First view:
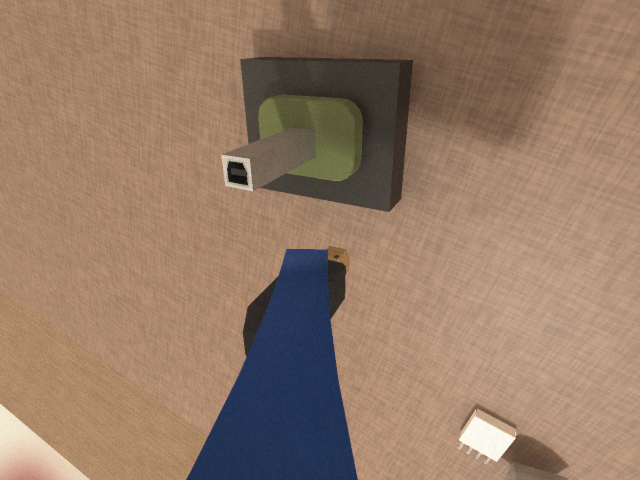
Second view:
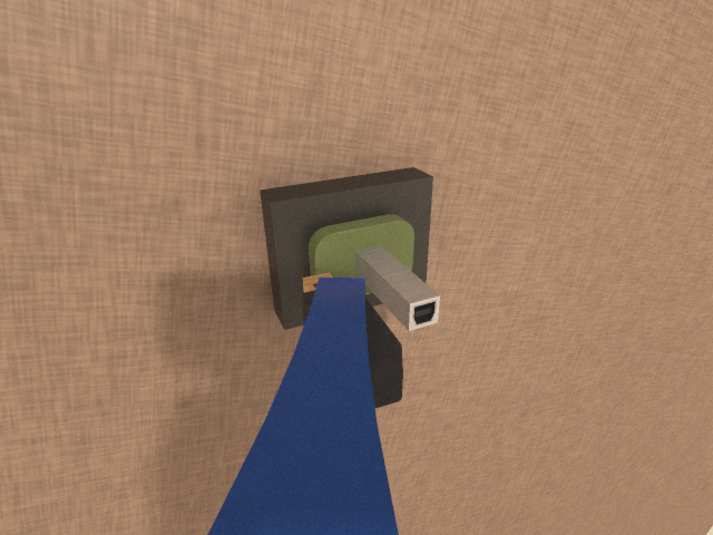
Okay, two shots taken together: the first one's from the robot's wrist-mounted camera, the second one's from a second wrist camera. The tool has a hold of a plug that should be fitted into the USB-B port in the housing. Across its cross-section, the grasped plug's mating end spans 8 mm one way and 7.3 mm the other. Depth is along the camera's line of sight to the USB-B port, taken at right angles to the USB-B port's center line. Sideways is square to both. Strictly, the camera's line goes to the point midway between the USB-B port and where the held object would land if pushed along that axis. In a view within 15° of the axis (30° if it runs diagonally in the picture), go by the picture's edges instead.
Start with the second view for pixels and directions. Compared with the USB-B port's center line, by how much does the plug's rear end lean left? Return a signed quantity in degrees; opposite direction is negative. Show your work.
Tip at [316, 285]
30 mm back along its center line: [353, 347]
If it were straight, that would be at [360, 345]
The difference has a component of 6.3 px left
At about 4.32 px/mm, that's 6.3 / 4.32 = 1.5 mm
Its rear end leans asin(1.5 / 30) = 3° that way, so its tip points right
So: 3
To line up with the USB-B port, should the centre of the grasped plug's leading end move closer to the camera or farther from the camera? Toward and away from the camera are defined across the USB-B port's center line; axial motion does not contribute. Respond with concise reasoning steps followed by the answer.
The second view: tip at [316, 285], USB-B port at [424, 313]
The first view: tip at [337, 257], USB-B port at [237, 172]
Let g be the gap along the axis, d the offset away from the second view's camera, and s the offset to the right in the second view
s ≈ -18.9 mm
In the second view it looks -27.3 mm out along the axis: 0.73 g + 0.69 d + 0.06 s = -27.3
In the first view it looks 36.7 mm across the axis (down is positive): -0.99 d + 0.15 s = 36.7
Solving: g = 1.9 mm, d = -39.9 mm
So: farther
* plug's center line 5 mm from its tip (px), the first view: [331, 264]
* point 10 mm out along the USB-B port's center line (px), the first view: [217, 182]
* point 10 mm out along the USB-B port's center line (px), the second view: [440, 329]
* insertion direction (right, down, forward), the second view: [-0.41, -0.43, 0.80]
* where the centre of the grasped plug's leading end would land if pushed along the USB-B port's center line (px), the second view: [314, 283]
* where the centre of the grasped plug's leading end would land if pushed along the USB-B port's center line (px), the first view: [340, 254]
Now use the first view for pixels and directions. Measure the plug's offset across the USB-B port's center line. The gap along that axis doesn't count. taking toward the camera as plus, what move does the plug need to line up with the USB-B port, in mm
-16.3 mm
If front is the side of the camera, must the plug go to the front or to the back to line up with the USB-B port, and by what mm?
To the back, 16.3 mm.
